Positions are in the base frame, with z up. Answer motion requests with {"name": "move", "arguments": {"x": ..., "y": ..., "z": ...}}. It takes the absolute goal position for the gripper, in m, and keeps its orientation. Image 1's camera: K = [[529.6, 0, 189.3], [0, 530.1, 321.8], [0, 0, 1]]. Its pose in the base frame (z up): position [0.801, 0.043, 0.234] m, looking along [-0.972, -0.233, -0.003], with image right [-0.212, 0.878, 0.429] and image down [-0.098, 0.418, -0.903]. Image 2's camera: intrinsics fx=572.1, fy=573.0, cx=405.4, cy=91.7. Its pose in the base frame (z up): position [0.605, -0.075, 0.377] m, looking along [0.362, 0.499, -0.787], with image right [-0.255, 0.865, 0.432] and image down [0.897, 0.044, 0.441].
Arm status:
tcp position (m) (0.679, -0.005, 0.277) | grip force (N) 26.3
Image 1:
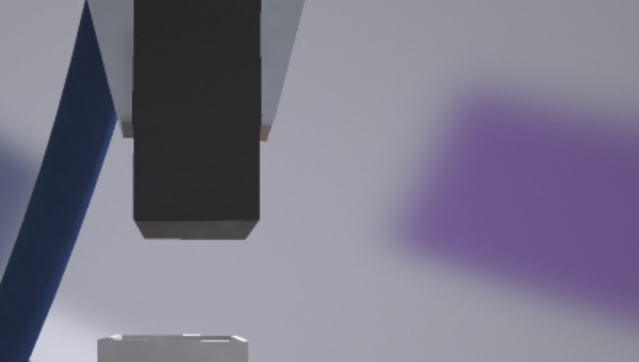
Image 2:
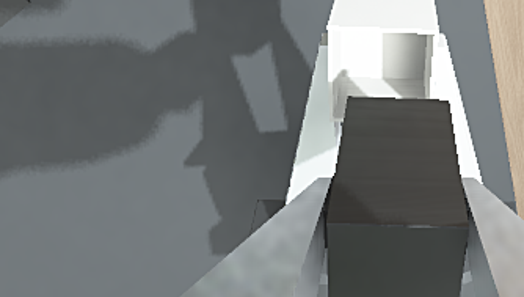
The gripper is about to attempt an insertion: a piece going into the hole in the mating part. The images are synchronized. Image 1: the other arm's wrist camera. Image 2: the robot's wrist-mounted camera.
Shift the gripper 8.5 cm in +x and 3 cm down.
{"name": "move", "arguments": {"x": 0.764, "y": -0.005, "z": 0.247}}
